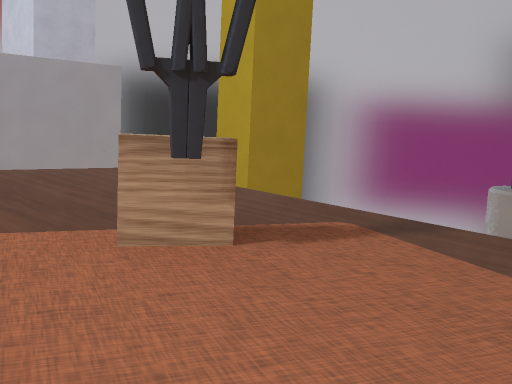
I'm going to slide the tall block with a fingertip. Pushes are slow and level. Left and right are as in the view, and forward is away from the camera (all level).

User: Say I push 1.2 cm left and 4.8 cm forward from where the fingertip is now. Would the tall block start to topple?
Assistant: Yes
